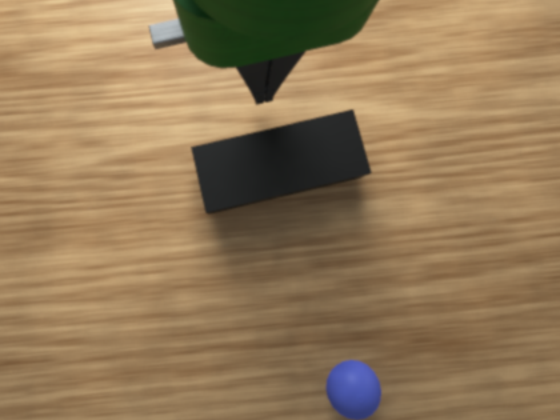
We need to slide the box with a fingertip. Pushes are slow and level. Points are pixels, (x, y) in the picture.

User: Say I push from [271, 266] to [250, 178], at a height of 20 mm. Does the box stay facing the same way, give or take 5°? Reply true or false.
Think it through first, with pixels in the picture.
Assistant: In the picture, it goes mostly up.
The center of mass is at [278, 163].
The push's line passes left of the center of mass.
Pushing up, left of the center of mass, turns it clockwise.
Answer: false
